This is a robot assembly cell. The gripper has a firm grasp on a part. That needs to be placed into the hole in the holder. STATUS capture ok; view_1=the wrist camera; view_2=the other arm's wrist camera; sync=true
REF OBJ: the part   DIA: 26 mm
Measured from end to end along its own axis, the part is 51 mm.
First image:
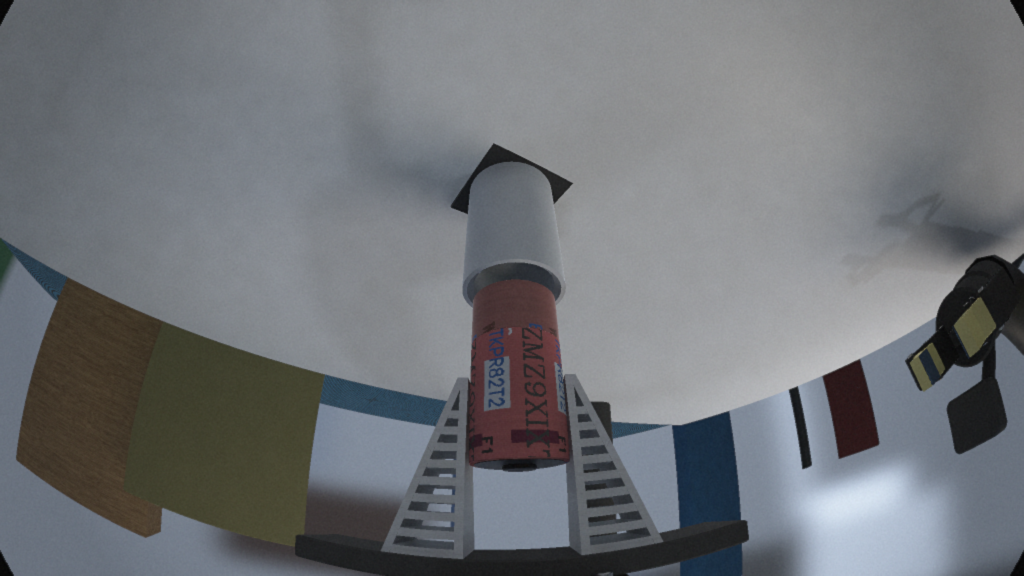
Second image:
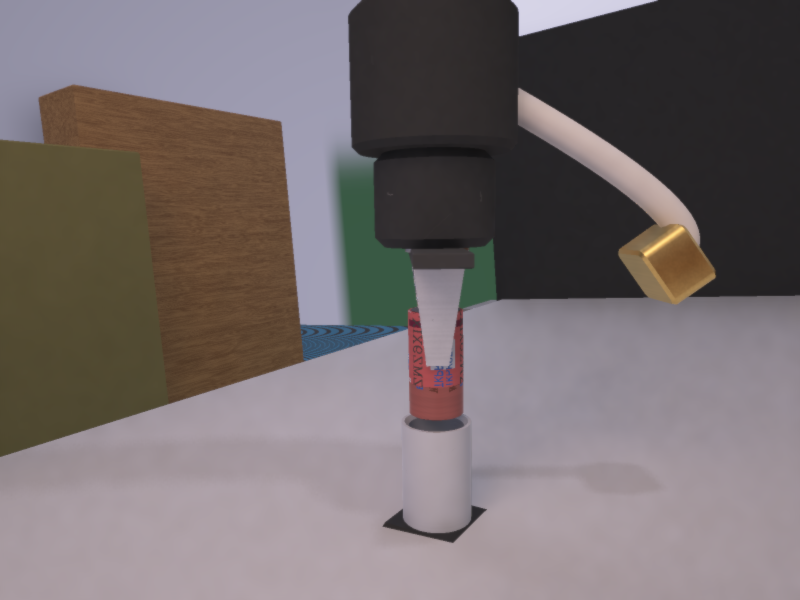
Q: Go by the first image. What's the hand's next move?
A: It's lined up and straight, so guide it straight in.
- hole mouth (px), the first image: [514, 292]
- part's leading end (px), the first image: [514, 303]
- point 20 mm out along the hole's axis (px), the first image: [516, 348]
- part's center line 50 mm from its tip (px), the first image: [519, 465]
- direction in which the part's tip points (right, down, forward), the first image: [-0.03, -0.82, 0.58]
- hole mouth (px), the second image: [436, 420]
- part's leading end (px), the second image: [436, 411]
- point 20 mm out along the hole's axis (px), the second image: [435, 380]
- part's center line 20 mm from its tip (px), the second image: [436, 371]
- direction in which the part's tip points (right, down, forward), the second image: [0.02, 0.99, 0.14]
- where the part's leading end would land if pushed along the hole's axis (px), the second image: [436, 420]
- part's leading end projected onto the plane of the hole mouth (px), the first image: [513, 292]
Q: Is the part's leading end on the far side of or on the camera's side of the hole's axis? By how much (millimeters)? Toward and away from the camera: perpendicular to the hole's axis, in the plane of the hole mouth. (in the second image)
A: far side, 0.2 mm
